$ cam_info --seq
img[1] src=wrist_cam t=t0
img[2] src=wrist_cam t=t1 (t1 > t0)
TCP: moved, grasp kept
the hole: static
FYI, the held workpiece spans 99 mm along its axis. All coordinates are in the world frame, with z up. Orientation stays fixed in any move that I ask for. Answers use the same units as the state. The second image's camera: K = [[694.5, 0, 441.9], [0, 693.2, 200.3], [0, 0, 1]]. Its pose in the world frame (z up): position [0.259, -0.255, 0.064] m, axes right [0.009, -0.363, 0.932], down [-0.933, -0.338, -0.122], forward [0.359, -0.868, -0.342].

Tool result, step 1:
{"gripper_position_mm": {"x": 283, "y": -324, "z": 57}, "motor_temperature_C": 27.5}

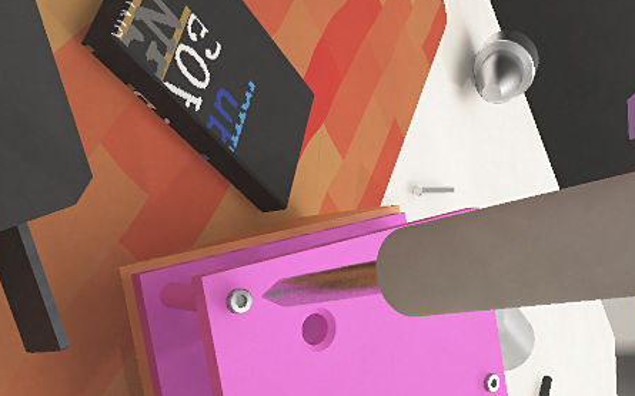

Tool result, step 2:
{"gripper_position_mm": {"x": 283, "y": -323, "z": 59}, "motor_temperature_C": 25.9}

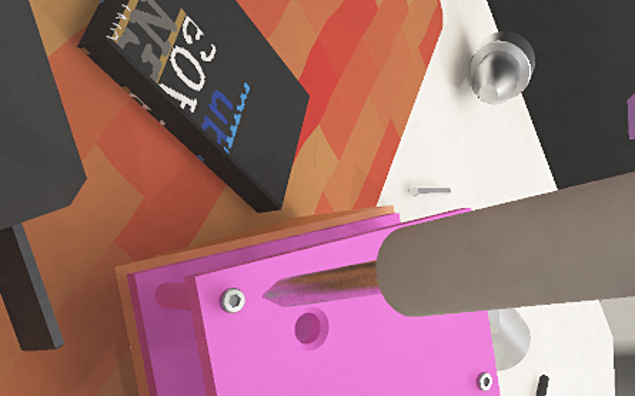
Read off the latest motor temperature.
25.9 C
